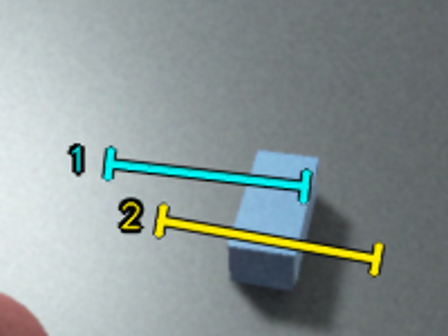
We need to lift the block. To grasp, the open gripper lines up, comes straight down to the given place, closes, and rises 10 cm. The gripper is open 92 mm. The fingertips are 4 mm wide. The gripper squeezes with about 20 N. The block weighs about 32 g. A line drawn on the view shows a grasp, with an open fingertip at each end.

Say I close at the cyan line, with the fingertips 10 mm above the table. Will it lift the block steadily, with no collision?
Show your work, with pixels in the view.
Open fingertips: [109, 163] and [305, 186]
Way in: a finger hits the block at [308, 164].
Answer: No
